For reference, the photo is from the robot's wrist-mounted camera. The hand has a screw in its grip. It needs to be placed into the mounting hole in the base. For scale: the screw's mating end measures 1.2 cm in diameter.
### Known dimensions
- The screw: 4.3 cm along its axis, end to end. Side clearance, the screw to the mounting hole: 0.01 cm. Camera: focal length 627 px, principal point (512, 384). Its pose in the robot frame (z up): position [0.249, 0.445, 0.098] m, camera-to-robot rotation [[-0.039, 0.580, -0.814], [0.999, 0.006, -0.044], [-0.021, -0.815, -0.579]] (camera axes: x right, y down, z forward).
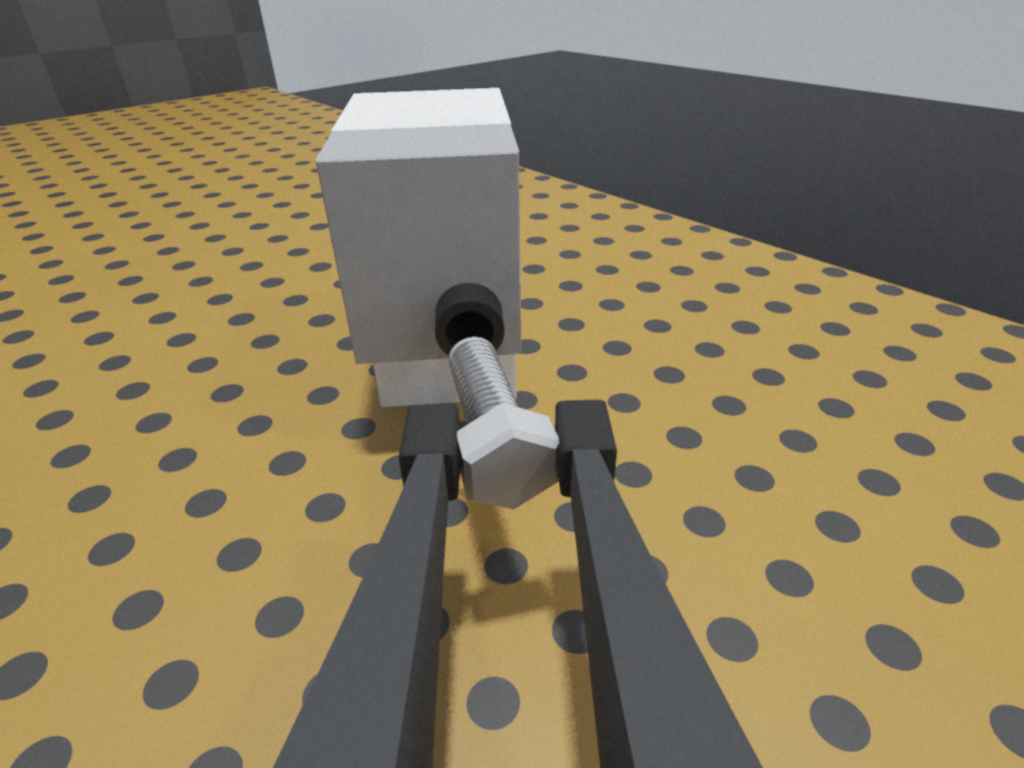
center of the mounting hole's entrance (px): (469, 332)
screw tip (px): (472, 357)
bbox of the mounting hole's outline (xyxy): [445, 311, 493, 353]
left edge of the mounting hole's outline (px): (445, 333)
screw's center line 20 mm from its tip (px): (489, 405)
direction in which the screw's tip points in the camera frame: [-0.24, -0.56, 0.79]
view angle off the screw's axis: 34 degrees

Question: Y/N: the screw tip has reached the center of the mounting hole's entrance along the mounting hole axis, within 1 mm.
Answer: no
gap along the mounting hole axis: 7 mm
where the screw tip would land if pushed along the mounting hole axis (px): (471, 342)

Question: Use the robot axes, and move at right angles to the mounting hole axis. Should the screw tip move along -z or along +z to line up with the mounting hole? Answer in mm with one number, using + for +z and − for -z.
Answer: +3

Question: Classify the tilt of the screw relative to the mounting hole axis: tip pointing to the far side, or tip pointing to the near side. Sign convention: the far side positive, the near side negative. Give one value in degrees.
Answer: 0

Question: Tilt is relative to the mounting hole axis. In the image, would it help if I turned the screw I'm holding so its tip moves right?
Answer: Yes

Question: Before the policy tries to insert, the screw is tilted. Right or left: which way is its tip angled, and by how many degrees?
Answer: Left, 9 degrees

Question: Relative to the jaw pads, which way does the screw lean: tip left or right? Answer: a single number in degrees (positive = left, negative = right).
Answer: +13

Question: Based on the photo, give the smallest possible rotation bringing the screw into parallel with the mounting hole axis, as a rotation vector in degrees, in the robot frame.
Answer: [0, 0, -9]

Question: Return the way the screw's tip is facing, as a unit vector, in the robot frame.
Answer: [-0.96, -0.28, 0.00]

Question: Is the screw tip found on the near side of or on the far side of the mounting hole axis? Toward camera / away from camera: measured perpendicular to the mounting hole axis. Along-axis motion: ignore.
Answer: far side

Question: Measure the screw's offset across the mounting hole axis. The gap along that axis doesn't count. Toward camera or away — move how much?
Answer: 3 mm toward the camera.
